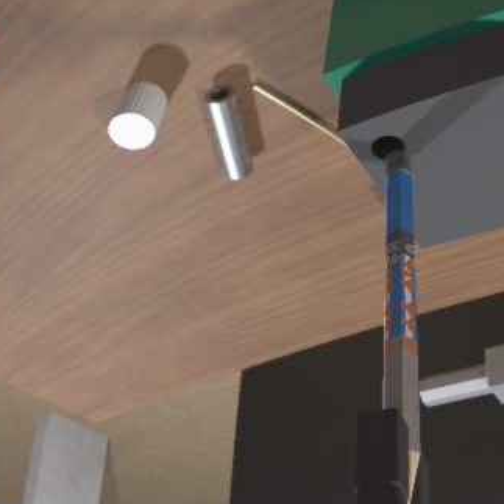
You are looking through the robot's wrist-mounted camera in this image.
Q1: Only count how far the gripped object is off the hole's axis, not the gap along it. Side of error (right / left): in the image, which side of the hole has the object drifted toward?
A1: Right
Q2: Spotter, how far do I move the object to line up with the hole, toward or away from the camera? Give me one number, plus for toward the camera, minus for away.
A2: +3.1 mm
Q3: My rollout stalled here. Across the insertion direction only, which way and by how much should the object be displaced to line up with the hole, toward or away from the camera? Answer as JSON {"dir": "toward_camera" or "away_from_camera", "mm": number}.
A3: {"dir": "toward_camera", "mm": 3.1}
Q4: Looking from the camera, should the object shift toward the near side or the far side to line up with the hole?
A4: Near side
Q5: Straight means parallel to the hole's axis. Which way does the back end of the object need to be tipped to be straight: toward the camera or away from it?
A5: The back end needs to be tipped away from the camera.
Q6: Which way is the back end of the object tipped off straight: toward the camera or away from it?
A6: The back end is tipped toward the camera.
